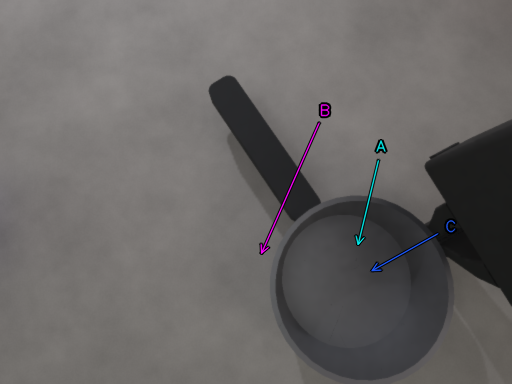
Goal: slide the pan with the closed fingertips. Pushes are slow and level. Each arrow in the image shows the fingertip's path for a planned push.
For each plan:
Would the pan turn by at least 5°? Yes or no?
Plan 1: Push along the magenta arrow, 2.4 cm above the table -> Yes
